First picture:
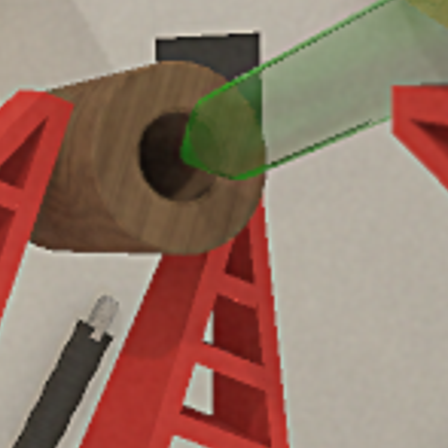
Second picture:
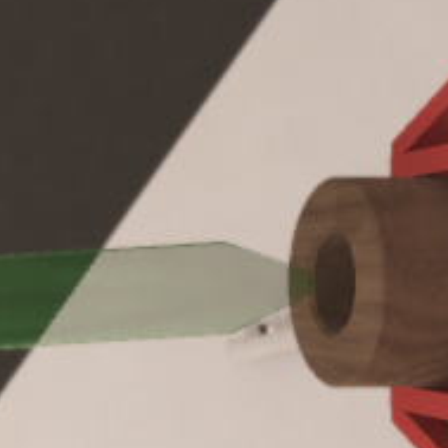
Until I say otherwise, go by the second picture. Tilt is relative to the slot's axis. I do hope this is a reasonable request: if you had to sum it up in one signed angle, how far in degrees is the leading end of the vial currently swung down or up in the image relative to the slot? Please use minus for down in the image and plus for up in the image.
+4°
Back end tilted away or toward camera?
away
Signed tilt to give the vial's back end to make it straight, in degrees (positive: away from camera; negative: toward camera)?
-10°
